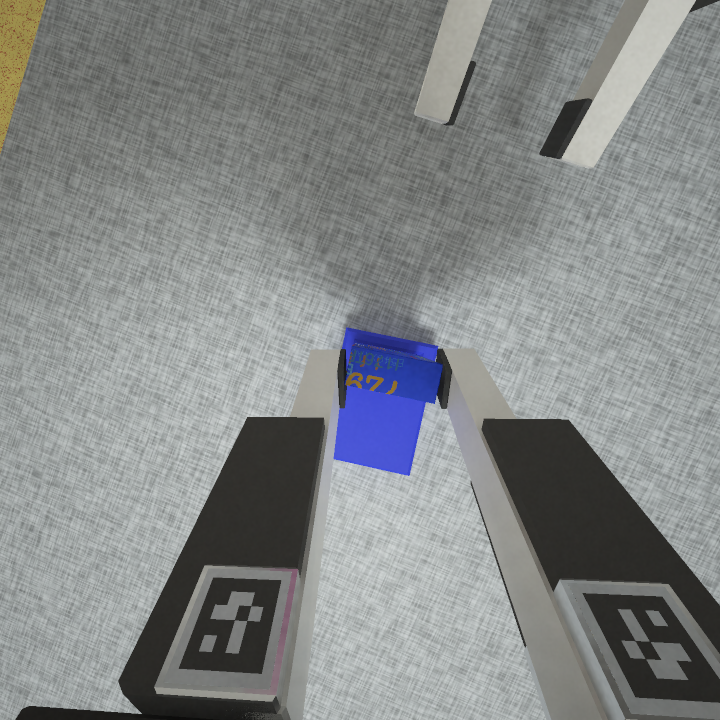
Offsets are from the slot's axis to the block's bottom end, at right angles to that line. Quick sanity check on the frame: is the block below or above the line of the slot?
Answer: Above
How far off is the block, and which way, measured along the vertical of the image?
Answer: 1.0 mm toward the top
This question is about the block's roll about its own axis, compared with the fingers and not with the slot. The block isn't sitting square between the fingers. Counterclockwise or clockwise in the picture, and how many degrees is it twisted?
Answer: Clockwise, 12°
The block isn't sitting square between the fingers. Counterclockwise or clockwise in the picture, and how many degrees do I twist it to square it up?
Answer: Counterclockwise, 12°
